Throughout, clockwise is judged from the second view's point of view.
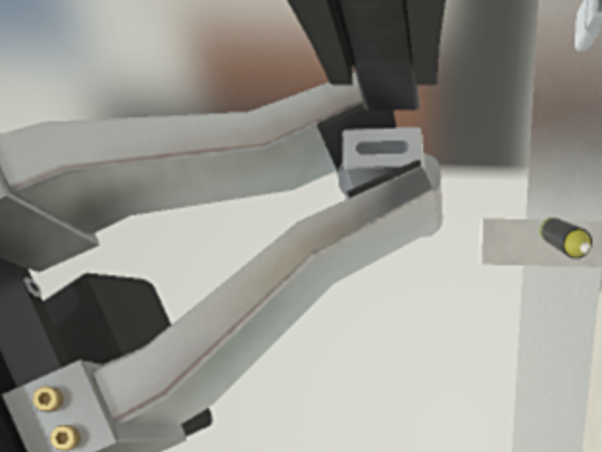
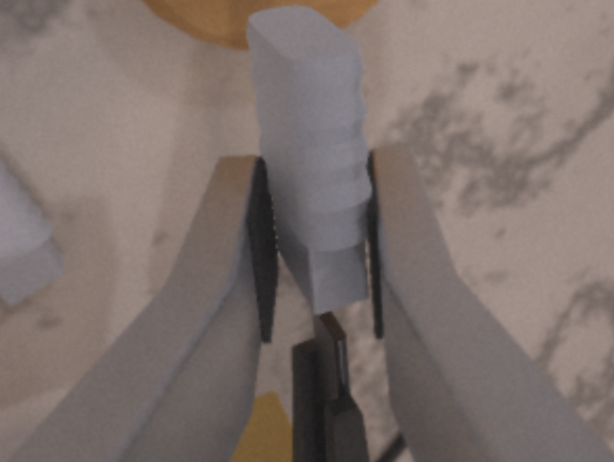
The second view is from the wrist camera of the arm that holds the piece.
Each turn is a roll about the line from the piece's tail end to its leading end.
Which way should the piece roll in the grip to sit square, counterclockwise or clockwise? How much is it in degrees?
clockwise, 22 degrees

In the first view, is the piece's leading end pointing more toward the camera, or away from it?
toward

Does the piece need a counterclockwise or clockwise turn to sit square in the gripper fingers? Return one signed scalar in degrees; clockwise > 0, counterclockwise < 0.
22
